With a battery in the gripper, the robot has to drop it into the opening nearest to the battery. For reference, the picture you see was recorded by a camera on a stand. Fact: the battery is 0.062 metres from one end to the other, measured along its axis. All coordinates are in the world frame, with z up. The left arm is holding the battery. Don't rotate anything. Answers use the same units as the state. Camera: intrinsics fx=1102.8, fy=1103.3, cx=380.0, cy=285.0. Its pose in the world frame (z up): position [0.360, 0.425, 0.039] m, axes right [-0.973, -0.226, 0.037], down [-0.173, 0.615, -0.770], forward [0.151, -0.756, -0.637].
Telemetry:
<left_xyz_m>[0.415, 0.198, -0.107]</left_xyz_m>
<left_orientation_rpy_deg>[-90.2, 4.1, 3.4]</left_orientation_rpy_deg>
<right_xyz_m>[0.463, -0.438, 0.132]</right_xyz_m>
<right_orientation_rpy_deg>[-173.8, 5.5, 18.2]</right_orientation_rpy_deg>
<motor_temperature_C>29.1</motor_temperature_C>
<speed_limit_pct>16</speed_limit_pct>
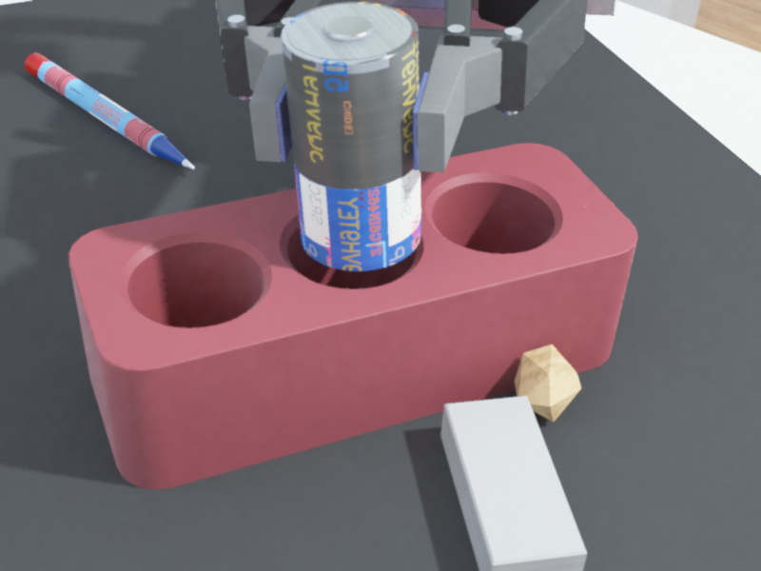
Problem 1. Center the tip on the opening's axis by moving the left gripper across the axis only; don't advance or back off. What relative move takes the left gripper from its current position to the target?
[0.002, 0.001, 0.000]
